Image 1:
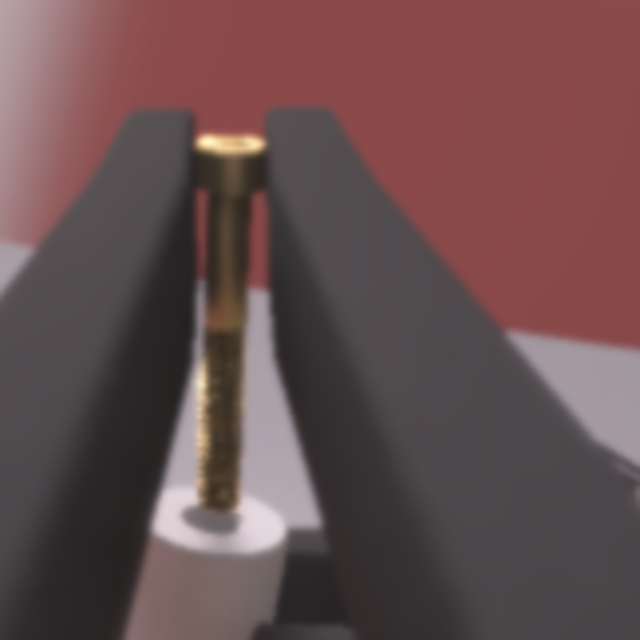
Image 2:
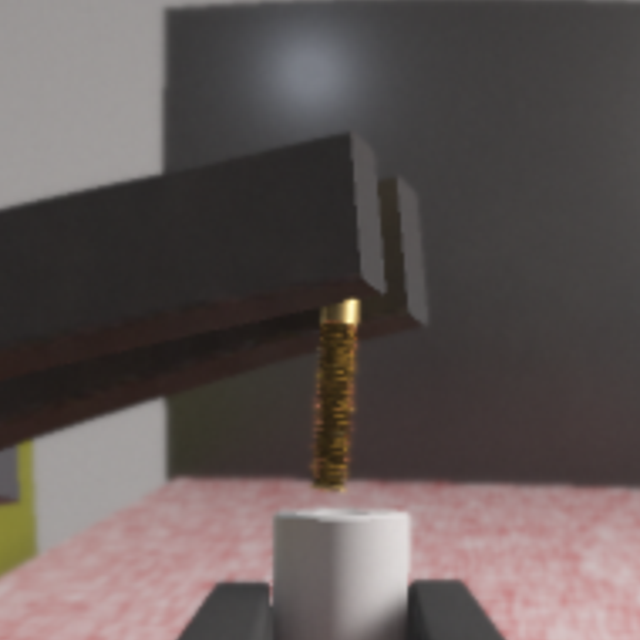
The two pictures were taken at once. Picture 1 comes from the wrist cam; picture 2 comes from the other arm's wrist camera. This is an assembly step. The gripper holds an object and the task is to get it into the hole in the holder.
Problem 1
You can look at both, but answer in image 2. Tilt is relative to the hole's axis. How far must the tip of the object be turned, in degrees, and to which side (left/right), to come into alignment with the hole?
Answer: 3.3 degrees, right
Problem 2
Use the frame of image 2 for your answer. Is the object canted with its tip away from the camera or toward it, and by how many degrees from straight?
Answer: Tip toward the camera, 5.4°
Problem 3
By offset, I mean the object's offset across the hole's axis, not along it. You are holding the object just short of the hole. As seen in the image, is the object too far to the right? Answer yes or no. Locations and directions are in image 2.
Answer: No
